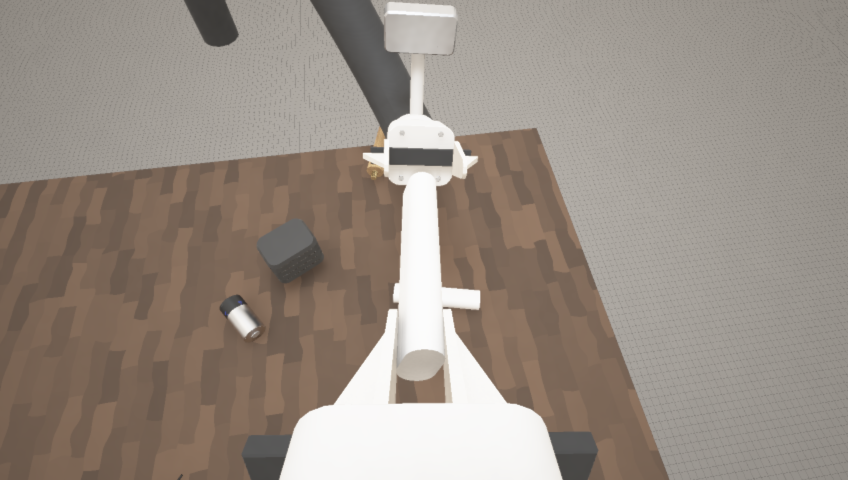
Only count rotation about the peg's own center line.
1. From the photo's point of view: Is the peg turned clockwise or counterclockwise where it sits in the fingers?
Clockwise
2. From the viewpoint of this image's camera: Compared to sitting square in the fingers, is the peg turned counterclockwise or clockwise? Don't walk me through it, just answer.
Clockwise
